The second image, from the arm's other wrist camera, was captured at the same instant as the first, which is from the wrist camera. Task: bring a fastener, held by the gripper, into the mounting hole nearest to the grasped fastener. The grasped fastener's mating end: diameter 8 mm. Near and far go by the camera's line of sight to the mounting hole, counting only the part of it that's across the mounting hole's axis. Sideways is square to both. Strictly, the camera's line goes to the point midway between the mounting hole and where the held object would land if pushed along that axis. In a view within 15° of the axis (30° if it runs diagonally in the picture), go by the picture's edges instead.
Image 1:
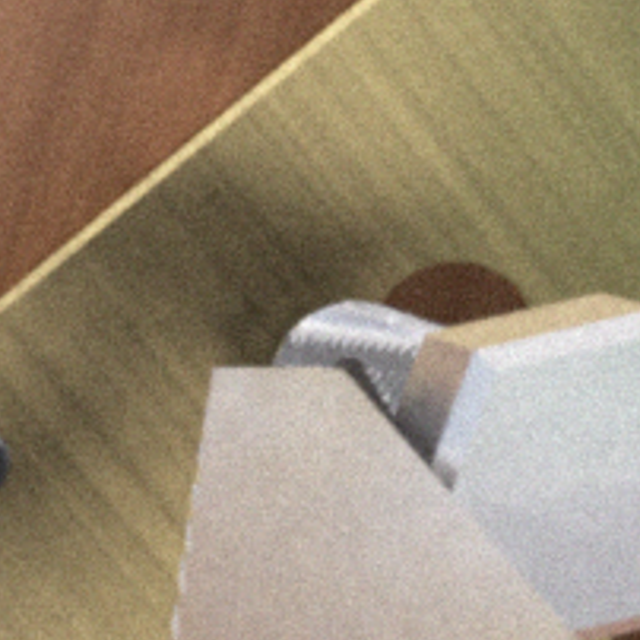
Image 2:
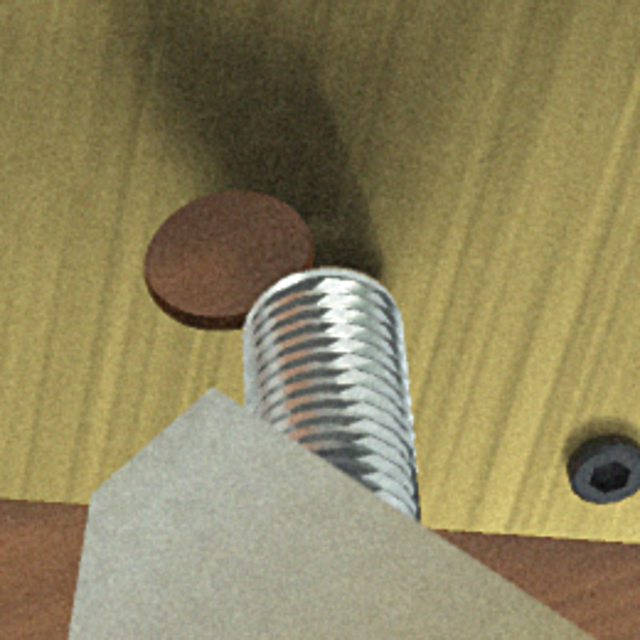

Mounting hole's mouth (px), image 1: [449, 344]
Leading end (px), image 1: [346, 379]
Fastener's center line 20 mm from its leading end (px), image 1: [491, 441]
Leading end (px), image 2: [321, 325]
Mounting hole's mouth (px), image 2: [227, 262]
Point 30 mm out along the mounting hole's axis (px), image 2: [285, 616]
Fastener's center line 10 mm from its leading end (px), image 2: [328, 443]
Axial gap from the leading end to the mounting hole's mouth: 1.6 mm
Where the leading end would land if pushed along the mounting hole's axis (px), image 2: [318, 310]
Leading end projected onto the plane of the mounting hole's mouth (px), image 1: [336, 372]
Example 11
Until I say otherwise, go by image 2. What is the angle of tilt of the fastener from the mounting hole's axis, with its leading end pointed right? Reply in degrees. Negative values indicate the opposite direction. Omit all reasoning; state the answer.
+5
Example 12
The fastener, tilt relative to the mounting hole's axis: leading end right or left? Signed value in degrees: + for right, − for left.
+5
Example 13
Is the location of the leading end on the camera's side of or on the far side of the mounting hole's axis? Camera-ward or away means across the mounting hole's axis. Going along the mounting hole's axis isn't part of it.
Far side
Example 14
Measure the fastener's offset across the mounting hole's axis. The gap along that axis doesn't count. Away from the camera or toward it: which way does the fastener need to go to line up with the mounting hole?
toward
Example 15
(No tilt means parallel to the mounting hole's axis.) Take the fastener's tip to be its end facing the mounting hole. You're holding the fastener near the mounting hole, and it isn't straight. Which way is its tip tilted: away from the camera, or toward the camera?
toward
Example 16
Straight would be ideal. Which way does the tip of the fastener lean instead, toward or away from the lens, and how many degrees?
Toward the lens, 2°
